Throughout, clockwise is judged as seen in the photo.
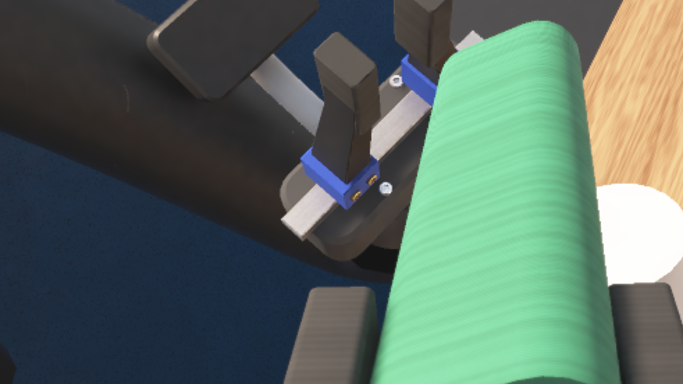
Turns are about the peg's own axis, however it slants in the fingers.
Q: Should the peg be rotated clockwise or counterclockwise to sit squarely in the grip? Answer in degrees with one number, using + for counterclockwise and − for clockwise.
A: -23

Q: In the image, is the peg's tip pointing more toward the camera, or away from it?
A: away
